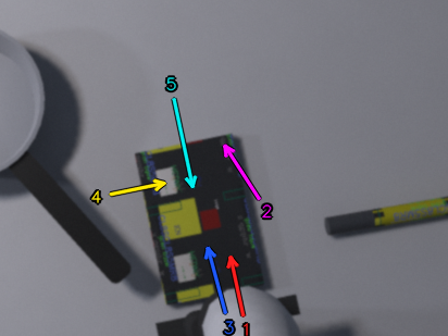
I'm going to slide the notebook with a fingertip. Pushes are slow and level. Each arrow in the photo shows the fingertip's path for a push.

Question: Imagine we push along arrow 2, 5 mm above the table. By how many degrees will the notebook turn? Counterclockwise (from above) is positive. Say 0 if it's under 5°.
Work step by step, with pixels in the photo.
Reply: The push goes from (259, 198) to (224, 146).
In the photo, it goes mostly up.
The center of mass is at (198, 219).
The push's line passes right of the center of mass.
Pushing up, right of the center of mass, turns it counterclockwise.
Answer: 9
